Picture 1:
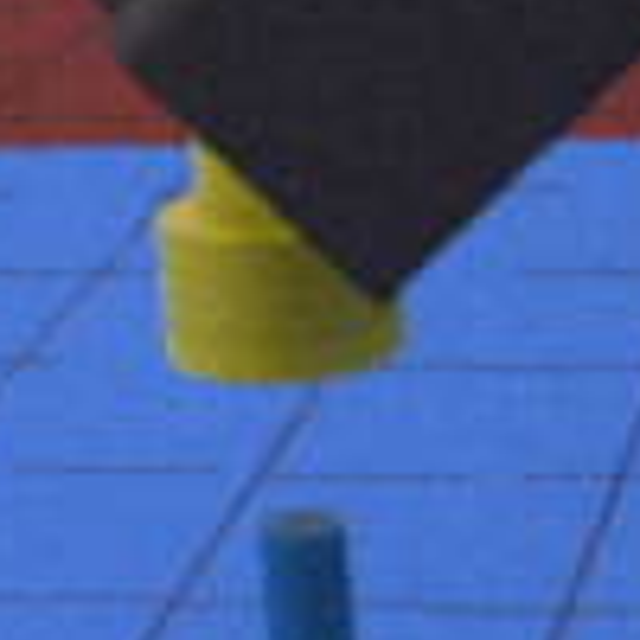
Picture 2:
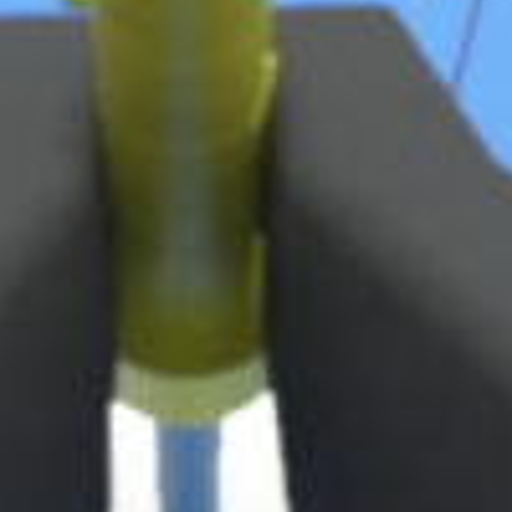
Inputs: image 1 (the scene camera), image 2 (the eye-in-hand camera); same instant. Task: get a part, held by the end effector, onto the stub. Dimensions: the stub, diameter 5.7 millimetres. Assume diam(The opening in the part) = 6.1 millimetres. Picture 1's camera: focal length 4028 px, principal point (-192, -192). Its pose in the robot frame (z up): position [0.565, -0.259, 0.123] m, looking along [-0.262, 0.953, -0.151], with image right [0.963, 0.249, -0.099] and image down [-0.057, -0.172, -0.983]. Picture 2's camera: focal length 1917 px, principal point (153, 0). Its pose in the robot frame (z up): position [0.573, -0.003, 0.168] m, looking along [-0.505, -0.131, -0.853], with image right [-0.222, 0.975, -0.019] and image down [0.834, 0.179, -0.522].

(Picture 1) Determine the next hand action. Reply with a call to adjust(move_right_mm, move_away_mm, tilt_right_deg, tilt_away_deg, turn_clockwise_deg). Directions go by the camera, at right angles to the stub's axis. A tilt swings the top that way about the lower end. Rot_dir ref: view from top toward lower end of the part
adjust(0.0, 0.0, 0, 0, 0)
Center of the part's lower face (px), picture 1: (286, 350)
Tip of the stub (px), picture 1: (301, 524)
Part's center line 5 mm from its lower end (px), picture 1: (280, 274)
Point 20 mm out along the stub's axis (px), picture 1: (275, 220)
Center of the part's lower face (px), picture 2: (186, 319)
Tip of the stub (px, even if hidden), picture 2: (187, 380)
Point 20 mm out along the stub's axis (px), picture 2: (186, 268)
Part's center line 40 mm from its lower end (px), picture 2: (183, 10)
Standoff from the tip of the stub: 11.5 mm
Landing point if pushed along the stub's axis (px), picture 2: (187, 380)
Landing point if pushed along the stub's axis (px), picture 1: (301, 524)
